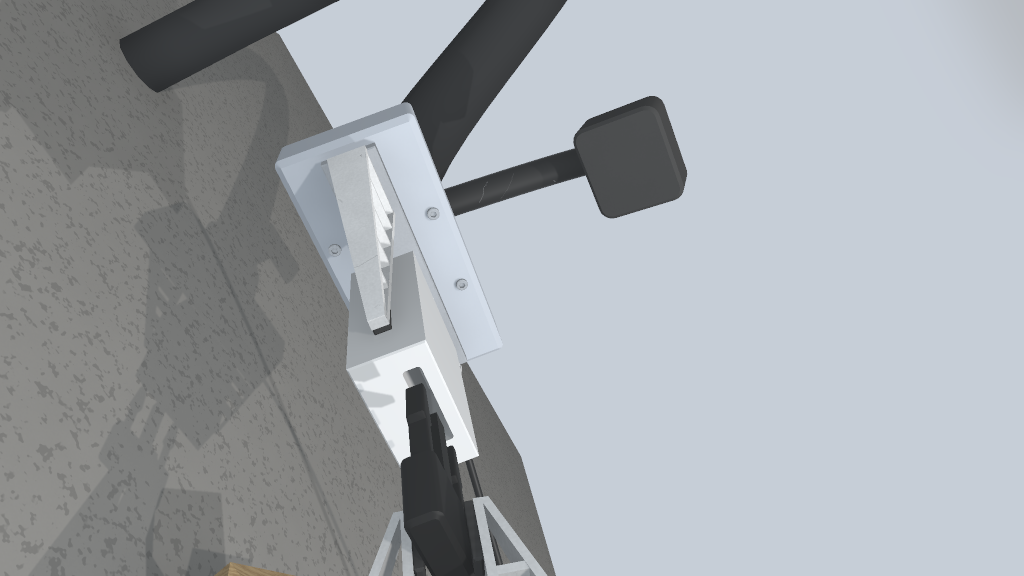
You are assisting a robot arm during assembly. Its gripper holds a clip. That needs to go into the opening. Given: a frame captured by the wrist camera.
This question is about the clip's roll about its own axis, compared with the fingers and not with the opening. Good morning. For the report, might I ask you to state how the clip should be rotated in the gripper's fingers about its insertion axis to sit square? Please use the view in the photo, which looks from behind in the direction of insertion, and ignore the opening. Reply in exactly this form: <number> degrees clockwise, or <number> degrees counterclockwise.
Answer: 15 degrees clockwise
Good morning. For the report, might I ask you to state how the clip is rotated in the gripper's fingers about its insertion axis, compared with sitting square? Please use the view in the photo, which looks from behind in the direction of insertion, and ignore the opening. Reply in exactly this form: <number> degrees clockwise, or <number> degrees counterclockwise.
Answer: 15 degrees counterclockwise
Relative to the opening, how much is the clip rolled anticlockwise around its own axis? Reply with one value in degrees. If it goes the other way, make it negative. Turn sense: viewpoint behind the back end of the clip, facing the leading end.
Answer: 0
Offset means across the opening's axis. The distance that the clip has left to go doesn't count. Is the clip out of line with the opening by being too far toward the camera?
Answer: Yes
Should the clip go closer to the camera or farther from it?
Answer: Farther
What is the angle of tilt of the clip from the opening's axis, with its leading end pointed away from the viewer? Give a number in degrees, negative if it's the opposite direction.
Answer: 0
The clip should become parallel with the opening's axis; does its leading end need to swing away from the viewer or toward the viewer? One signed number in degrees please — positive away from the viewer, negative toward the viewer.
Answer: 0
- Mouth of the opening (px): (428, 406)
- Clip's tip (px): (431, 421)
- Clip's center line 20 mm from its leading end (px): (438, 479)
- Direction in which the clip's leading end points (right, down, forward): [-0.18, -0.46, 0.87]
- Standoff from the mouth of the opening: 19 mm
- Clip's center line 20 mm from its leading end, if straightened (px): (438, 478)
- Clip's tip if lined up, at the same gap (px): (434, 451)
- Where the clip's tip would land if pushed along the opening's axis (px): (425, 378)
